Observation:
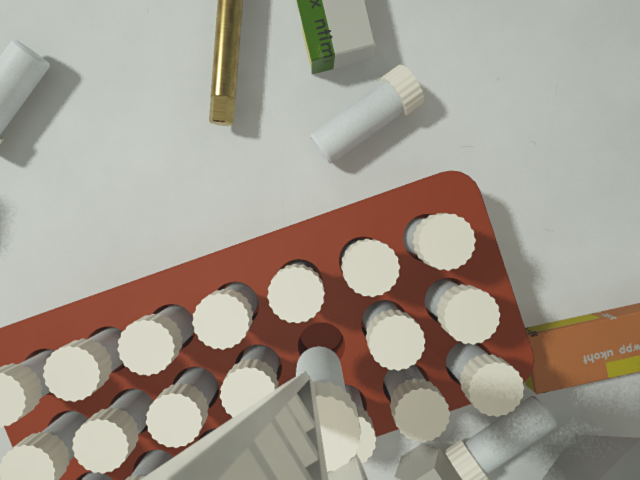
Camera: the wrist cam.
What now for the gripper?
It's lined up and straight, so push it straight in.
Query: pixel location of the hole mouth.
(321, 345)
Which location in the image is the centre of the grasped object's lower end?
(318, 367)
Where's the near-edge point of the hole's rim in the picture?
(320, 322)
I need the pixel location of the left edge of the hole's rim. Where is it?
(297, 346)
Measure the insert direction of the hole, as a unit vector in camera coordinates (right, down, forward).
[-0.01, -0.06, 1.00]
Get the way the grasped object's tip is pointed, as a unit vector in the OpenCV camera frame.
[-0.02, -0.05, 1.00]
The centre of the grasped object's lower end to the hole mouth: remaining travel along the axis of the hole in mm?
21.8 mm
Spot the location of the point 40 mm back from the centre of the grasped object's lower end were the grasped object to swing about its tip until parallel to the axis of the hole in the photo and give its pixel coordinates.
(320, 427)
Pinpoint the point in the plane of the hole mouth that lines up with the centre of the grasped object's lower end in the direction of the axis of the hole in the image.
(318, 347)
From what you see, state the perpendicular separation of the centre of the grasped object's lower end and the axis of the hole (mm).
1.2 mm
